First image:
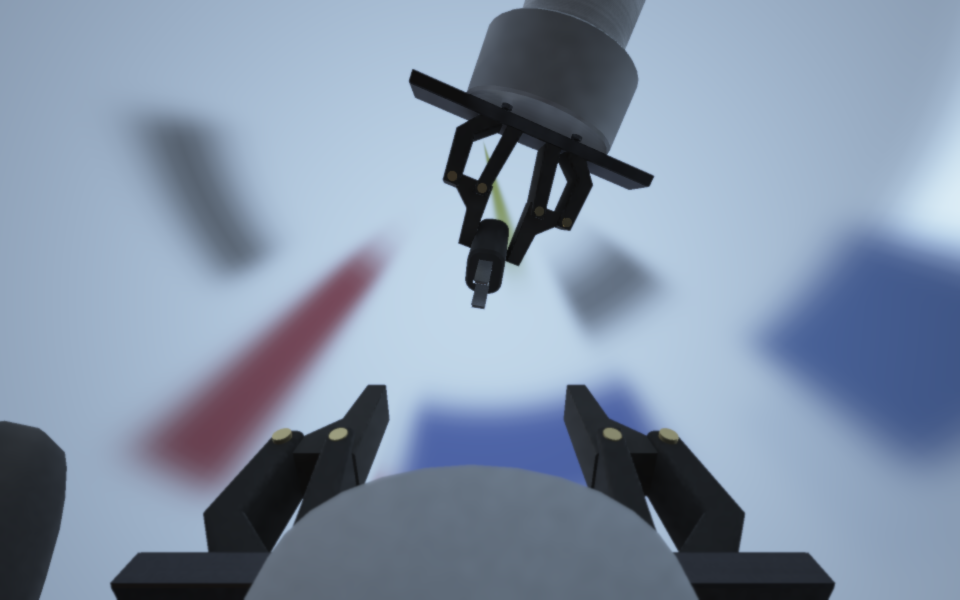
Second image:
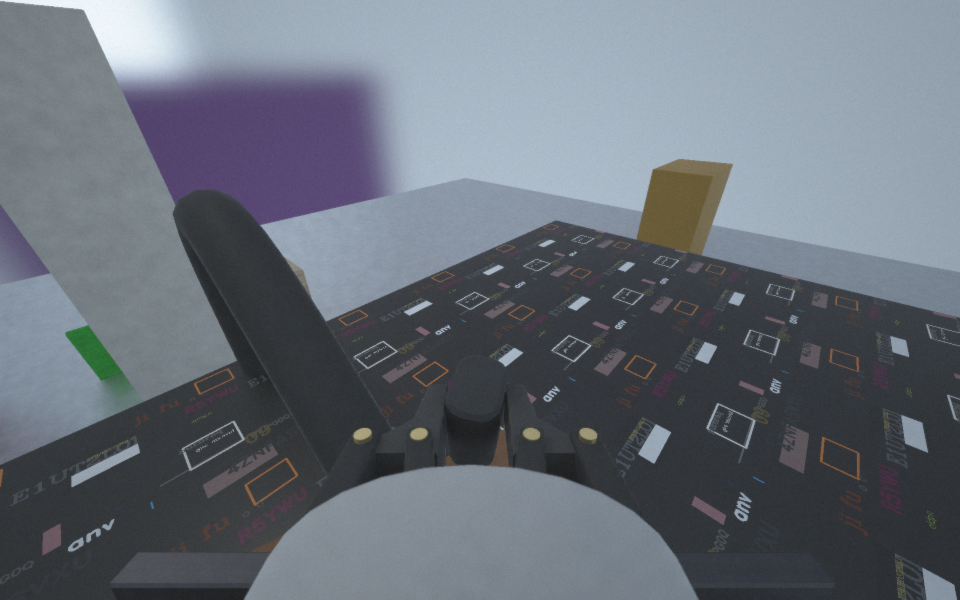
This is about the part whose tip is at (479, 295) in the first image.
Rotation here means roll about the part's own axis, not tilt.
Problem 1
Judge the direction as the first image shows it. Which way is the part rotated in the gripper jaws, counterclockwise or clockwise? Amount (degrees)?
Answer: 14° counterclockwise
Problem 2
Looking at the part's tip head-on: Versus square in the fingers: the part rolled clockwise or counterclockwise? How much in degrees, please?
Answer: 14° counterclockwise
